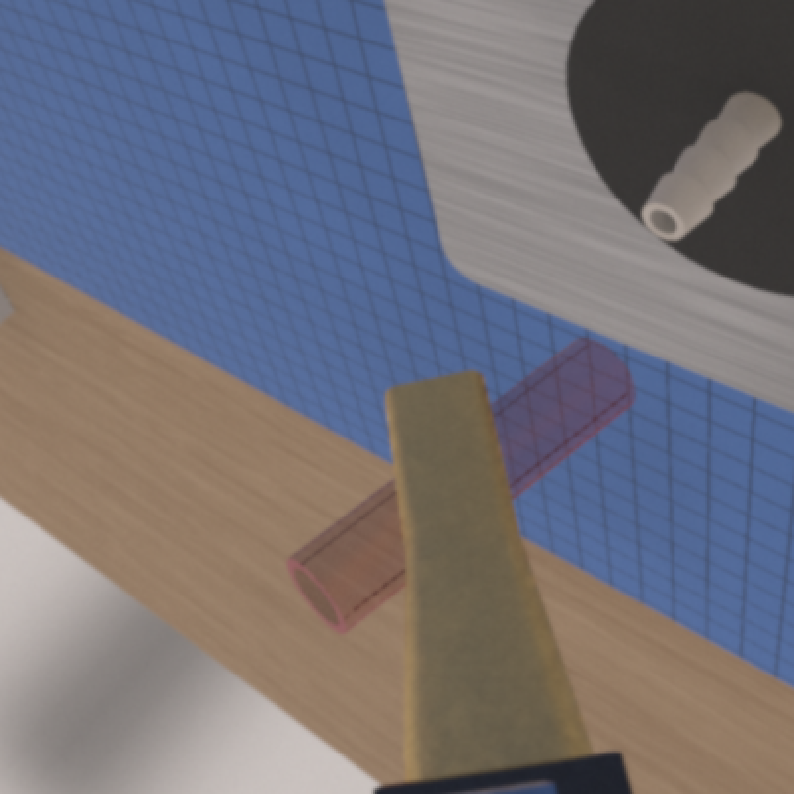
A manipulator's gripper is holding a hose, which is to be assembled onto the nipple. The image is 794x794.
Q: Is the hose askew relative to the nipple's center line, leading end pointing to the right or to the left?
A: Right
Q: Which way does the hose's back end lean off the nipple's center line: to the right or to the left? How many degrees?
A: Left, 11°
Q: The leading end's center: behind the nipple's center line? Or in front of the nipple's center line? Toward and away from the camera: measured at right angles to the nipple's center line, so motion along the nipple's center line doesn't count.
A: Behind
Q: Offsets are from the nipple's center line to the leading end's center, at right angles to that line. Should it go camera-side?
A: Yes.
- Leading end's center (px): [604, 371]
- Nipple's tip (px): [663, 222]
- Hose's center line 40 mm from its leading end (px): [374, 551]
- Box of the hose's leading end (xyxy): [572, 336, 637, 406]
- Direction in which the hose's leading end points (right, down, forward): [0.79, -0.55, 0.29]
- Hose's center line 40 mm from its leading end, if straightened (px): [419, 596]
